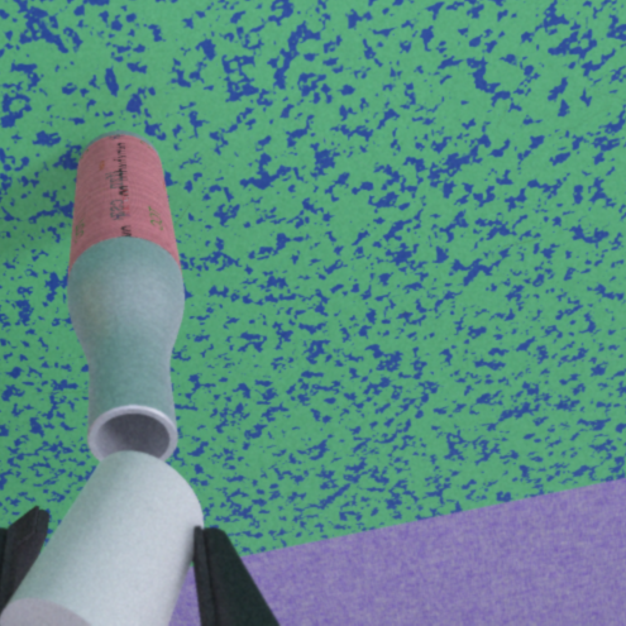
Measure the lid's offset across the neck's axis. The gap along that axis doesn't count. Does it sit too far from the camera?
Yes.
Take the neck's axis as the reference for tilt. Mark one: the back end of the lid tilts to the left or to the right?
left
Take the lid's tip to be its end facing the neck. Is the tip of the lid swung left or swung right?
It's swung right.
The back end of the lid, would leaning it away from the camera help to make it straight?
Yes
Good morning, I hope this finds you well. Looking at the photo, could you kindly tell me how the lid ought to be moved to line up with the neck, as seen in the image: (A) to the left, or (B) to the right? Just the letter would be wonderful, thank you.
A
